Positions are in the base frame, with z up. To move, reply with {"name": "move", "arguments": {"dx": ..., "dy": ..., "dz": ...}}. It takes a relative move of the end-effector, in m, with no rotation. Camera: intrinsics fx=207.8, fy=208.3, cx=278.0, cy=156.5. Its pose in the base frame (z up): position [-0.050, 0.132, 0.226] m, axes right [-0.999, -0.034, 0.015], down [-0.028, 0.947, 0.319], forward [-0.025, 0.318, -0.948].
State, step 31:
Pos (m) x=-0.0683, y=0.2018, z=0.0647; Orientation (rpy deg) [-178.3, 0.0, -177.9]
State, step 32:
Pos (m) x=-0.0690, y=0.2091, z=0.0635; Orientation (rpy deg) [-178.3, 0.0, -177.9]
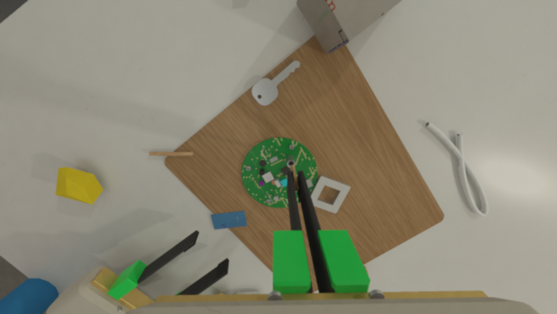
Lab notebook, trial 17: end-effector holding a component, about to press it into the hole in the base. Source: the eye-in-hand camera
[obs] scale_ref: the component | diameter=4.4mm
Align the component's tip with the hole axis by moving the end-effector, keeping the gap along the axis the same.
{"name": "move", "arguments": {"dx": 0.0006, "dy": 0.0000, "dz": 0.0000}}

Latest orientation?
[-178.3, 0.0, -177.9]
